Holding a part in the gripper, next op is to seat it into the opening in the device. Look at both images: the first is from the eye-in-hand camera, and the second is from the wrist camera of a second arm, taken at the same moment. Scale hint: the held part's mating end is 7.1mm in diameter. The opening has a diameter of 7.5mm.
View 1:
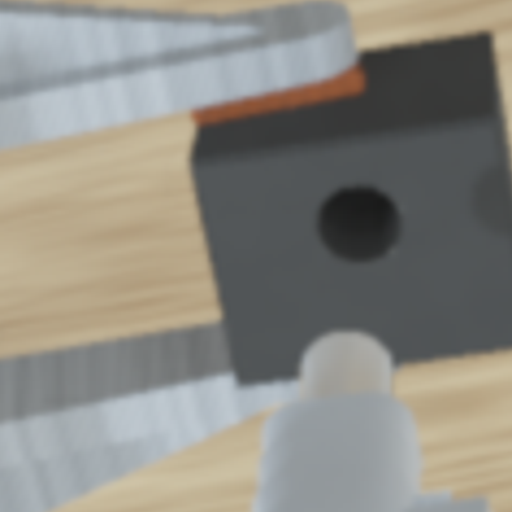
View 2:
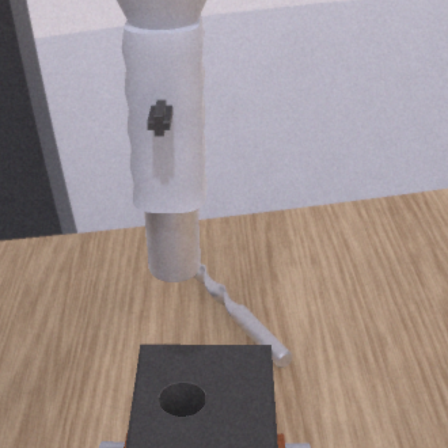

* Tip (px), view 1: (347, 370)
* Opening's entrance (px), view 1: (359, 225)
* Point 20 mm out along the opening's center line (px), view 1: (351, 332)
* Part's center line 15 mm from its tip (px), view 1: (340, 471)
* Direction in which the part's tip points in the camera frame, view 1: [-0.01, -0.30, 0.95]
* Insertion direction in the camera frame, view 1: [-0.01, -0.31, 0.95]
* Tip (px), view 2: (174, 267)
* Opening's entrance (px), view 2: (182, 398)
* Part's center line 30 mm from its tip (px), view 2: (164, 58)
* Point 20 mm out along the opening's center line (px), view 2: (176, 302)
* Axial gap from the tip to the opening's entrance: 26 mm
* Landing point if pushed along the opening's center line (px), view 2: (182, 399)
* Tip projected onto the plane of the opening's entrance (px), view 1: (357, 225)
